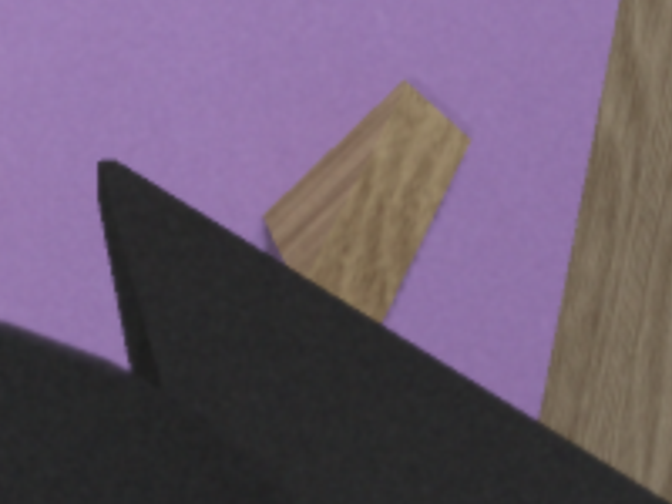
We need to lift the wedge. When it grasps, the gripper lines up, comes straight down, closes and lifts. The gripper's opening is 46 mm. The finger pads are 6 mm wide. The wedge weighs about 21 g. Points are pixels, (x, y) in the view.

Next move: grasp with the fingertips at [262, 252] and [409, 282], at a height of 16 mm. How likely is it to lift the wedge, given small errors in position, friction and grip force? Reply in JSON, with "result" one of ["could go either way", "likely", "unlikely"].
{"result": "could go either way"}
